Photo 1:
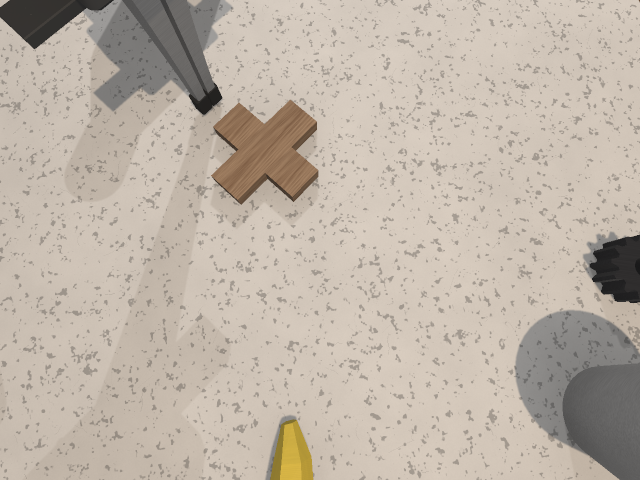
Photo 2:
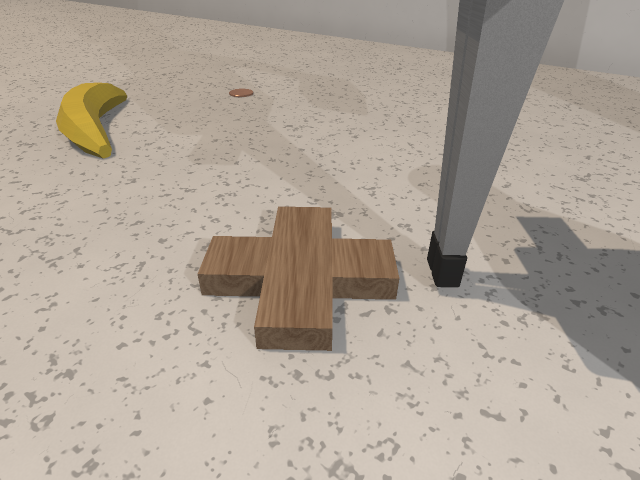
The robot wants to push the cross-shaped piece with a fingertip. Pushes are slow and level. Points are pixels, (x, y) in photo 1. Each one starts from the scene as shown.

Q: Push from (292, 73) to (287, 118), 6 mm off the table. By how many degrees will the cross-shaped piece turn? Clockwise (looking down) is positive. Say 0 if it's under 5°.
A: 14

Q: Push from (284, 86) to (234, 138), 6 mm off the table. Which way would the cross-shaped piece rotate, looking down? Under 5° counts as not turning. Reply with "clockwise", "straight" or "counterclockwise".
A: counterclockwise

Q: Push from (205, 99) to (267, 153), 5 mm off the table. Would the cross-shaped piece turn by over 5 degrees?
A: No

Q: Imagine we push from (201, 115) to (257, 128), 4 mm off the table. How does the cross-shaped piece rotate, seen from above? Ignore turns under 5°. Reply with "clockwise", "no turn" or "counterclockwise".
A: clockwise

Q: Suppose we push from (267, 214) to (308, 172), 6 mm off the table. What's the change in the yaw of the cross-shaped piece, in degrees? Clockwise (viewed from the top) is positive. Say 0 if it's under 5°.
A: -34

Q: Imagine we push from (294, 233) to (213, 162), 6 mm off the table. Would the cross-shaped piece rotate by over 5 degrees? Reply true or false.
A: true

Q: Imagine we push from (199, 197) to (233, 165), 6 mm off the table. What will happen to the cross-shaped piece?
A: It slides, and turns clockwise by about 5° (seen from above).

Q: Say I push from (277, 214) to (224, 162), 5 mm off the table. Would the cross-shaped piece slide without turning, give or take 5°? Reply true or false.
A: false

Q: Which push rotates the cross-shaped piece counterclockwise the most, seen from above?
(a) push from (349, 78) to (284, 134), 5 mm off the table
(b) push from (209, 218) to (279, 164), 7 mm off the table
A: (b)
